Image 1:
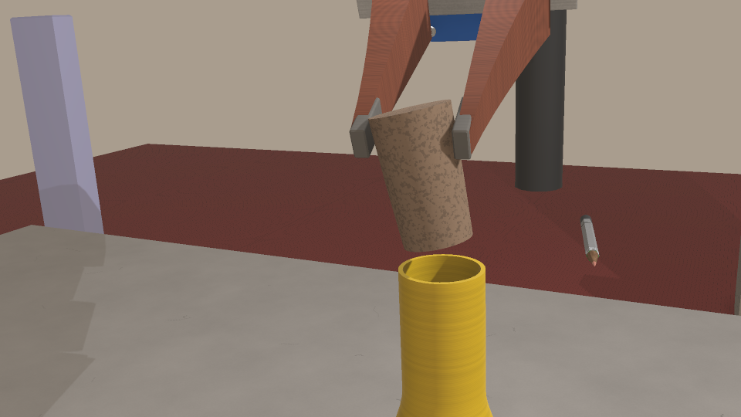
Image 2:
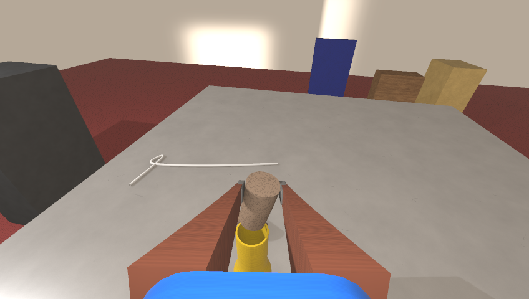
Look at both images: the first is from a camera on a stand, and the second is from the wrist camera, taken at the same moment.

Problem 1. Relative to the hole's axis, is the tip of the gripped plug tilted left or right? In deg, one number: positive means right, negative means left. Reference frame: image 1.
11
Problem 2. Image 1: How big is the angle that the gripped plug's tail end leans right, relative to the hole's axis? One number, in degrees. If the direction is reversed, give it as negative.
-11
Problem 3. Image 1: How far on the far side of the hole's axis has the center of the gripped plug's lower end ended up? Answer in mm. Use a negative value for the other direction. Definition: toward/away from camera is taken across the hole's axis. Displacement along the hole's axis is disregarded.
-4
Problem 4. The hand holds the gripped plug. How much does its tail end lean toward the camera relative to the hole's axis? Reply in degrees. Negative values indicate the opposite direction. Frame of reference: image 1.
-3
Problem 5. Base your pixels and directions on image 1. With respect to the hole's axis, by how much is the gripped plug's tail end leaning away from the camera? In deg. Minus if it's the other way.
3
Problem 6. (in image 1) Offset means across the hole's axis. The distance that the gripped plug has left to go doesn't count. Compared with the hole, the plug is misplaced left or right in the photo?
Left
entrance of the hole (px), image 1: [441, 268]
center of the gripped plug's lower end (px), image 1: [438, 240]
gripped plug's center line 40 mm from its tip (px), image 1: [412, 125]
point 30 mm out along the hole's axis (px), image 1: [440, 185]
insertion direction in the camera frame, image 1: [0.04, 0.96, 0.26]
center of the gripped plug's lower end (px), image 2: [252, 219]
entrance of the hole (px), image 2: [252, 231]
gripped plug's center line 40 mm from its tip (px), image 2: [262, 188]
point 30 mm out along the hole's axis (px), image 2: [252, 209]
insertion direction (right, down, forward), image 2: [-0.03, 0.83, 0.56]
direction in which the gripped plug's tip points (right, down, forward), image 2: [-0.22, 0.80, 0.56]
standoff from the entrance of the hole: 12 mm
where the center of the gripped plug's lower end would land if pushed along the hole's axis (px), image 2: [252, 227]
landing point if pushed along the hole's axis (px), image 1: [438, 272]
